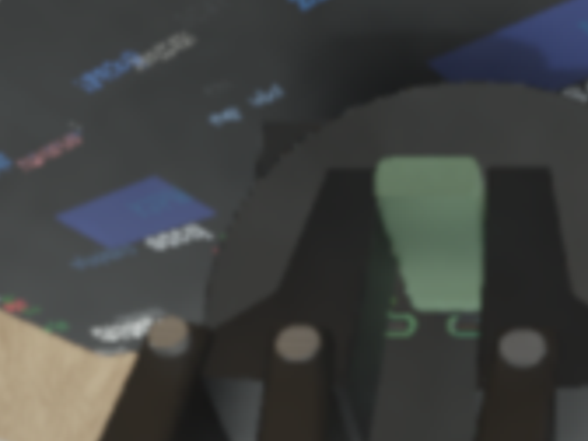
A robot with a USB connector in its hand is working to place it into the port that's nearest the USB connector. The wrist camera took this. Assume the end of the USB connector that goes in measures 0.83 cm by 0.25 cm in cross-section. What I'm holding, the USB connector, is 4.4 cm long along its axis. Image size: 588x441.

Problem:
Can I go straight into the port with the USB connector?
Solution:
Not yet. Shift the USB connector 2.5 mm to the right and 0.7 mm toward the viewer. Then push it straight in.
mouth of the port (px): (477, 325)
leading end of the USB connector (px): (458, 310)
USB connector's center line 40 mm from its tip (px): (430, 194)
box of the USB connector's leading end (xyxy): [433, 303, 483, 317]
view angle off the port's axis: 21°
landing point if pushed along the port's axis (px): (462, 324)
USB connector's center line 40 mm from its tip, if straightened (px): (430, 194)
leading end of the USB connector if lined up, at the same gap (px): (474, 310)
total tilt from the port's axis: 0°
